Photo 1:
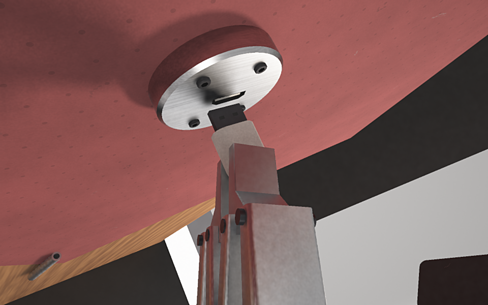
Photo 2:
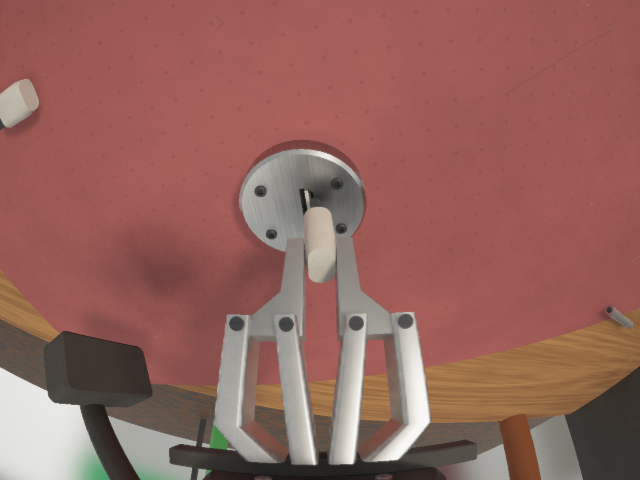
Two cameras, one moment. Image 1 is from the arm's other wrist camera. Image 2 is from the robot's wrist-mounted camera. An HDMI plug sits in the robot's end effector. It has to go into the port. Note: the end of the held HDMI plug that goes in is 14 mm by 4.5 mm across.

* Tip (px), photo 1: (222, 109)
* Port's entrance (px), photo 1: (228, 98)
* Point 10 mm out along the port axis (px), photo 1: (239, 119)
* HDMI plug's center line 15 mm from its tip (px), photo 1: (237, 142)
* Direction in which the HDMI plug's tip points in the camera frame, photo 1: [-0.41, -0.90, 0.17]
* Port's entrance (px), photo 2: (308, 203)
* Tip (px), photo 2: (316, 212)
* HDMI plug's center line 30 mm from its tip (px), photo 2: (321, 264)
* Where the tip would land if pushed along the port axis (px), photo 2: (316, 209)
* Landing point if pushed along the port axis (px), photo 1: (220, 104)
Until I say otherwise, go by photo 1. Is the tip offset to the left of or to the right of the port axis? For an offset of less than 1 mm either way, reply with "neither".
Left
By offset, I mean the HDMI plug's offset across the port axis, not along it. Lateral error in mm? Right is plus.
-4.0 mm
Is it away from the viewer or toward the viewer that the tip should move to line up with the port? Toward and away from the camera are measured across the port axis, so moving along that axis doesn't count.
Toward
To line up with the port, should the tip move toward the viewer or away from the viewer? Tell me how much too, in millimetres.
Toward, 1.7 mm
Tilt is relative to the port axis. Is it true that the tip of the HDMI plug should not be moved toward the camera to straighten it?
Yes
